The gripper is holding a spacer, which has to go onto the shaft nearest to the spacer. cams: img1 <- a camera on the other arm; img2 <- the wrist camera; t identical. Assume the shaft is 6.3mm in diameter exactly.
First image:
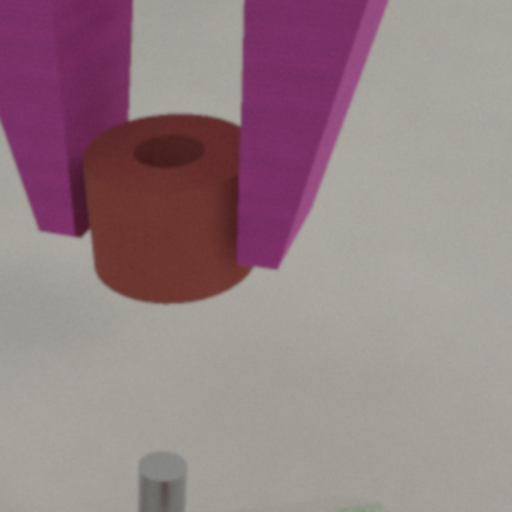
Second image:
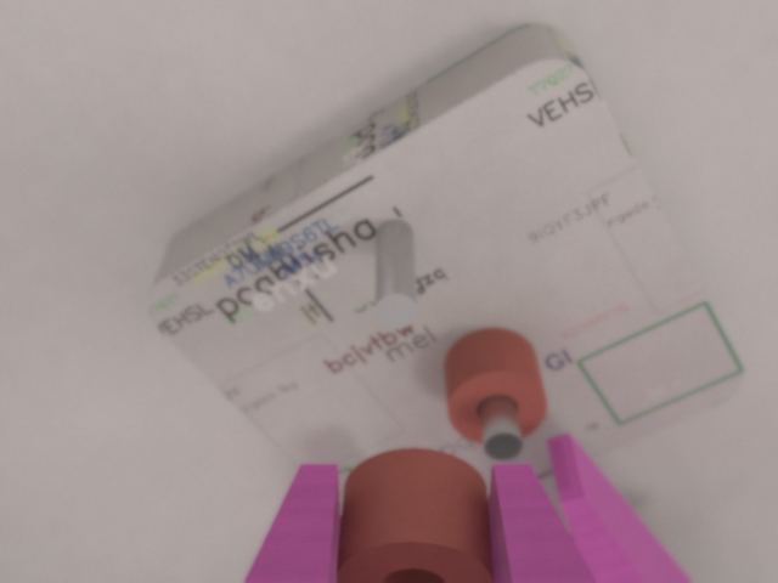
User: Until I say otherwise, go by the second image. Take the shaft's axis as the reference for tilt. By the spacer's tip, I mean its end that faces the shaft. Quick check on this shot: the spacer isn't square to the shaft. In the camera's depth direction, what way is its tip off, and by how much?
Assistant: Toward the camera, 6°

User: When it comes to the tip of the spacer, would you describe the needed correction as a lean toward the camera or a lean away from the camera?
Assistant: Away

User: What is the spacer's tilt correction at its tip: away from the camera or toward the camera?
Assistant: The tip needs 6° away from the camera.

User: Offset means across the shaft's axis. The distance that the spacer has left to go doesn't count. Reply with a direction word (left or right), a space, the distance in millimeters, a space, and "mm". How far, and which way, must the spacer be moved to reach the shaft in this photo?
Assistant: left 1.8 mm

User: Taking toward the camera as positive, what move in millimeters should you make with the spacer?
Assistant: 4.0 mm

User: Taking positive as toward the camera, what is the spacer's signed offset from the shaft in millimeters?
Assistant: -4.0 mm

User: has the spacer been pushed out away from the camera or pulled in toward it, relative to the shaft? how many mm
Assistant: pushed out away from the camera, 4.0 mm

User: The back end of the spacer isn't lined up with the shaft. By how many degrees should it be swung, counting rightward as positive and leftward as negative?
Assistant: +3°
